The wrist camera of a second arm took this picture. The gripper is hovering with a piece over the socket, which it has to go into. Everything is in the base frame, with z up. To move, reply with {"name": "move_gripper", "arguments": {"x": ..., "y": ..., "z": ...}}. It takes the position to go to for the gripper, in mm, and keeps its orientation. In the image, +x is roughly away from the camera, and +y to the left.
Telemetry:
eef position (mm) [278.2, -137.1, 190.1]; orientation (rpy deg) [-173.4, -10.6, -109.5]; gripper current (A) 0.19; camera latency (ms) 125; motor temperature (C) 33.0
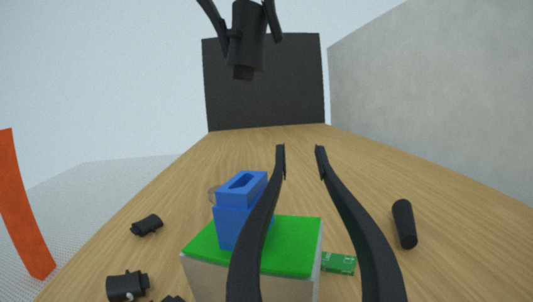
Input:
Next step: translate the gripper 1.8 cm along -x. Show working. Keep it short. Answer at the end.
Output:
Now at [278.2, -137.1, 190.1]
Move by [-18.0, 0.0, 0.0]
x: 278.2 - 18.0 = 260.2
y: -137.1 + 0.0 = -137.1
z: 190.1 + 0.0 = 190.1
So: {"name": "move_gripper", "arguments": {"x": 260.2, "y": -137.1, "z": 190.1}}
